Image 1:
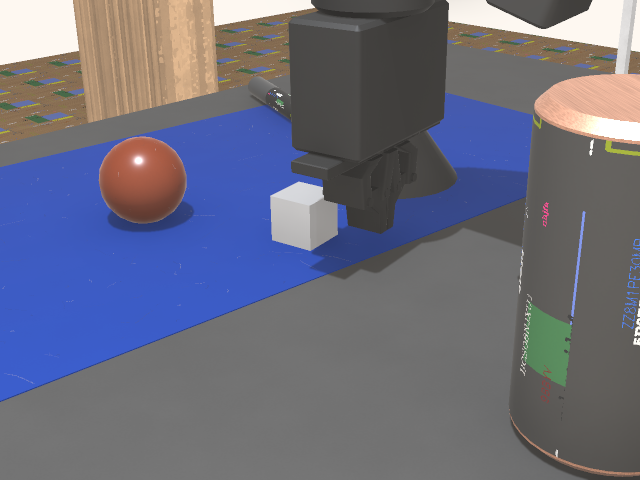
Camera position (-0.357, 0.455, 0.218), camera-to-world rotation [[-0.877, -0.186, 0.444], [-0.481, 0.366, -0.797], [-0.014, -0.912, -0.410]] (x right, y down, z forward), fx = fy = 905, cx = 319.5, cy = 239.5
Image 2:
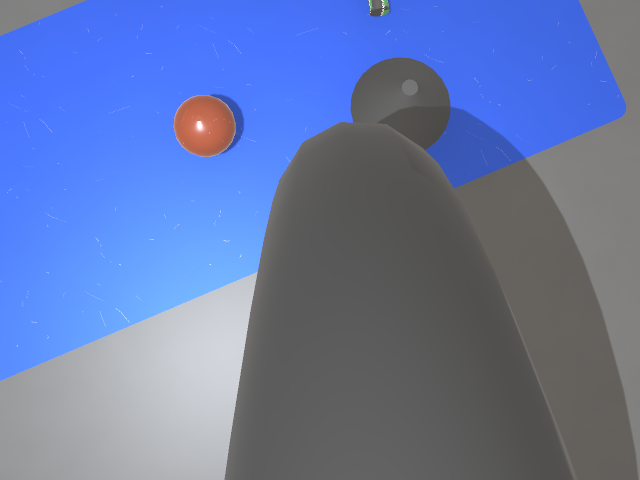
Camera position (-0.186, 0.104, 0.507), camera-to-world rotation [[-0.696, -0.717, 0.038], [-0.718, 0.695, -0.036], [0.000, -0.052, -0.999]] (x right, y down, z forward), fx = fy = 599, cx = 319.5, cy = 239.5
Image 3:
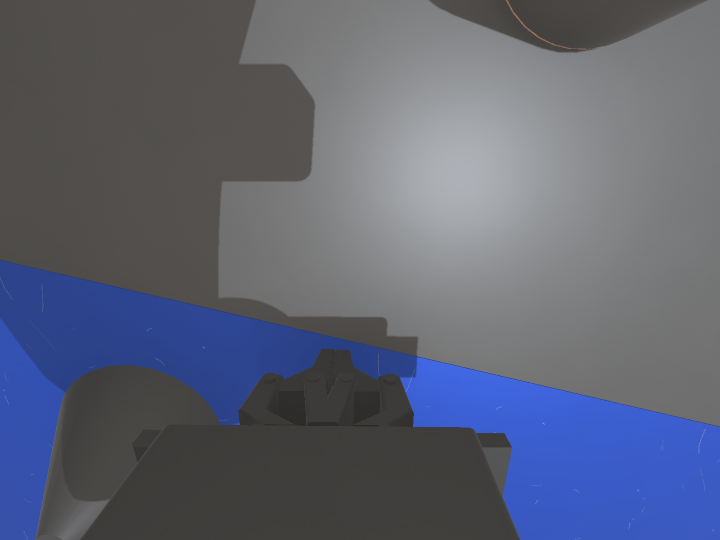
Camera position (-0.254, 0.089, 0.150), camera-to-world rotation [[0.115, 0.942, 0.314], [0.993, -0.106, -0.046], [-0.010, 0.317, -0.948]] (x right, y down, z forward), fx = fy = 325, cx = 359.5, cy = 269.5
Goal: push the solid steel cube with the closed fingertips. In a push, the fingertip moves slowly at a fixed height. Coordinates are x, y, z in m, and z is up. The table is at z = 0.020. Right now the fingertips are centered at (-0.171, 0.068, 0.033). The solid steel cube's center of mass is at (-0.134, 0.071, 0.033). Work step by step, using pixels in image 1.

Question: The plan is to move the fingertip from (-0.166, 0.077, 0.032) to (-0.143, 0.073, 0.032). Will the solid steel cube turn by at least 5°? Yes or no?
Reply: Center of mass: (304, 215)
Path: (352, 231) to (317, 221)
The line of the push goes through the center of mass.
That leaves almost no lever to turn it.
Answer: No
